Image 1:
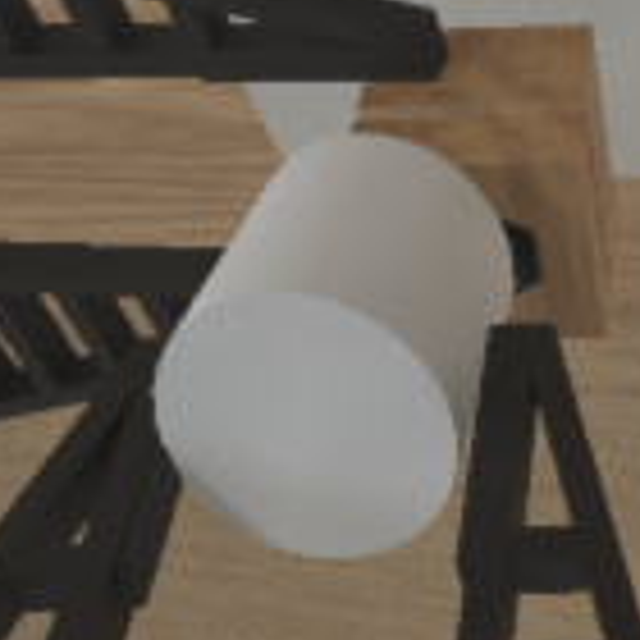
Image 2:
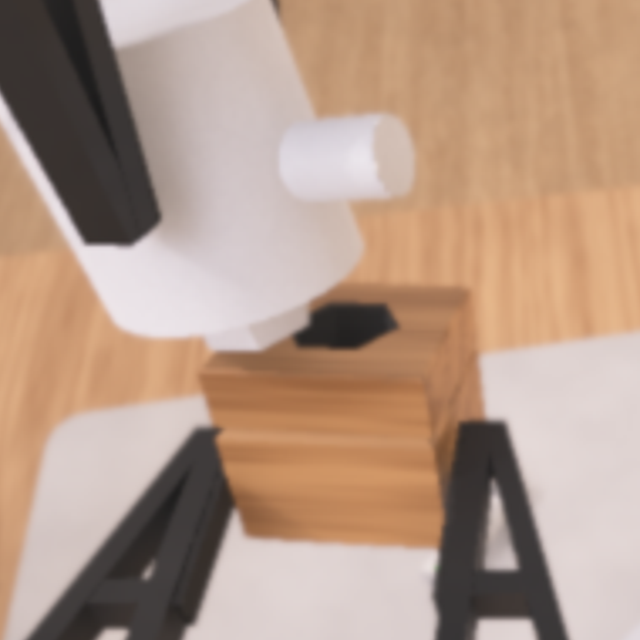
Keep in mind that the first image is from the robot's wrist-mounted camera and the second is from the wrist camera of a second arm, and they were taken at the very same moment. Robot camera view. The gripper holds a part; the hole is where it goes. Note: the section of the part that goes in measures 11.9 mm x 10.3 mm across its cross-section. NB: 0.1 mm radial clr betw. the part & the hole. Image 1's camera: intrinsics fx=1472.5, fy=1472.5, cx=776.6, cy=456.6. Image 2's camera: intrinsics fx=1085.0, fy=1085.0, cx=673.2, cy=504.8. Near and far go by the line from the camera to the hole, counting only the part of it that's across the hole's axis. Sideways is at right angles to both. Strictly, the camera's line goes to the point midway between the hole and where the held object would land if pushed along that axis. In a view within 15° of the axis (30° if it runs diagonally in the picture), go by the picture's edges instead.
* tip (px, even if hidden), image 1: (400, 232)
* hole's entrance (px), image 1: (482, 258)
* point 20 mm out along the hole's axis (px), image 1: (460, 403)
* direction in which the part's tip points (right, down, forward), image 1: [0.04, -0.63, 0.78]
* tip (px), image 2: (261, 325)
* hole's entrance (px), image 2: (343, 324)
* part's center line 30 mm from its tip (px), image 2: (123, 32)
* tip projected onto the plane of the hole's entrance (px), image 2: (268, 350)
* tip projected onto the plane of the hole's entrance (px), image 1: (404, 212)
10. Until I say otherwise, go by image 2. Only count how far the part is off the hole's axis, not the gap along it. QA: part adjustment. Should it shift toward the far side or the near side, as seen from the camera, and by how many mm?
Far side, 3.3 mm
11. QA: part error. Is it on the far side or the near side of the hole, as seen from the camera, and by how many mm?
Near side, 3.3 mm
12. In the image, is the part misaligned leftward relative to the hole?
Yes
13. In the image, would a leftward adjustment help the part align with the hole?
No
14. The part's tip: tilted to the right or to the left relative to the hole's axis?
right
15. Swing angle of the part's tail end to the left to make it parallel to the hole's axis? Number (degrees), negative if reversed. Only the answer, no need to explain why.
-11
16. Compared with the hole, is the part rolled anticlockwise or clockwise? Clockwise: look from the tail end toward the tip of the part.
clockwise
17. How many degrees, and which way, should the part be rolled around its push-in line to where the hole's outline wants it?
10° counterclockwise.
